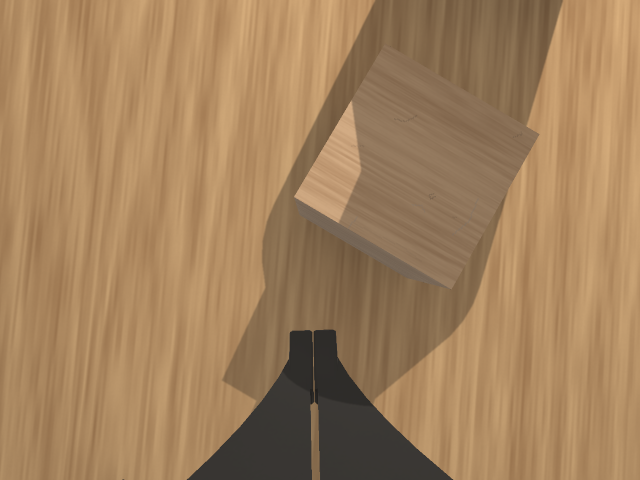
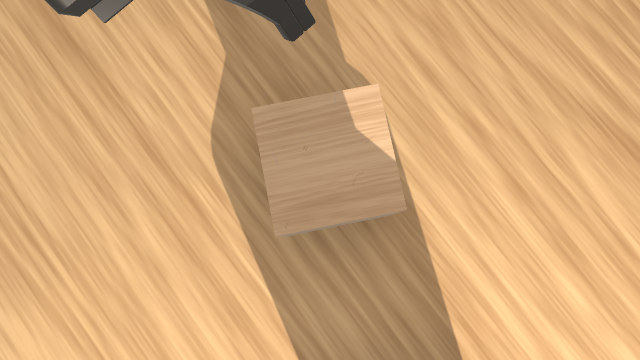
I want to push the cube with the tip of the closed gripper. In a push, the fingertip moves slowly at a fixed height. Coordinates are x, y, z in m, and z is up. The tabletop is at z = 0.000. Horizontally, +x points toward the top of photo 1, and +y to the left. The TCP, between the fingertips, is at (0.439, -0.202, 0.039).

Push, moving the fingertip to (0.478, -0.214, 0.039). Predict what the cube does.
It slides, and turns clockwise by about 10° (seen from above).

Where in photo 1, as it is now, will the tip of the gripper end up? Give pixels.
(351, 202)

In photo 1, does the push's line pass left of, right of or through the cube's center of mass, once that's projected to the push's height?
Left of it
